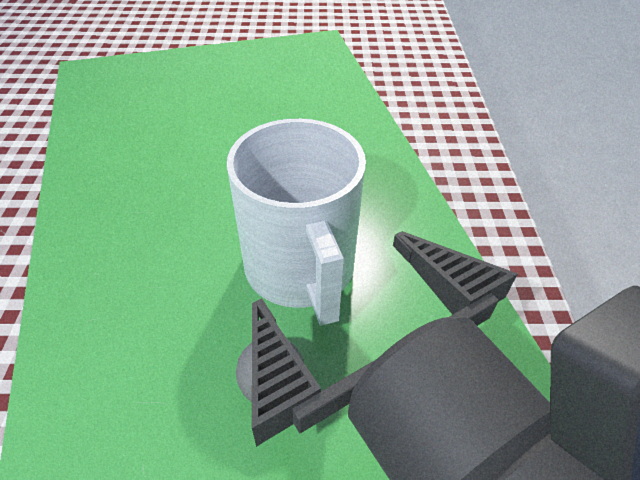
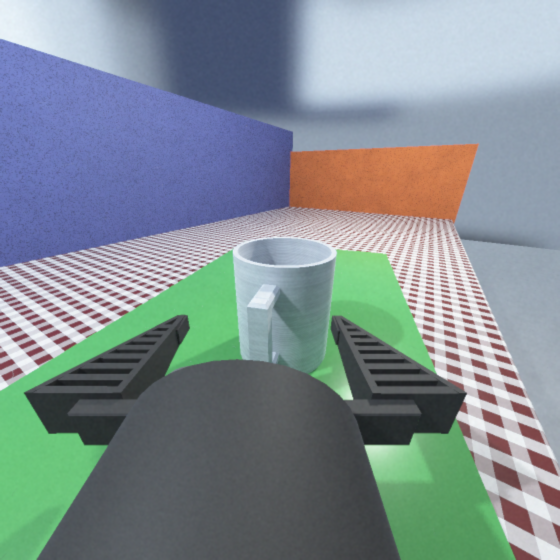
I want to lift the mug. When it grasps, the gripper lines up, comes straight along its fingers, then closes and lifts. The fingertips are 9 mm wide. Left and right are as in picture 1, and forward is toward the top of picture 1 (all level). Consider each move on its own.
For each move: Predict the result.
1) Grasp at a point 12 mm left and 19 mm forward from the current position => It's held firmly, and lifts cleanly.
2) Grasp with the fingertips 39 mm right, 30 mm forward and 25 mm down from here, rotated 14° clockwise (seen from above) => A finger hits the mug on the way in.
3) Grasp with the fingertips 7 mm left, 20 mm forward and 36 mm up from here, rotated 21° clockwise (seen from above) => The fingers miss it, and close on air.
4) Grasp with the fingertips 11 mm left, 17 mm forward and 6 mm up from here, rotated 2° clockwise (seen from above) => It's held firmly, and lifts cleanly.
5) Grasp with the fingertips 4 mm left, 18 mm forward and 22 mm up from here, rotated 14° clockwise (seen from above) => The fingers miss it, and close on air.
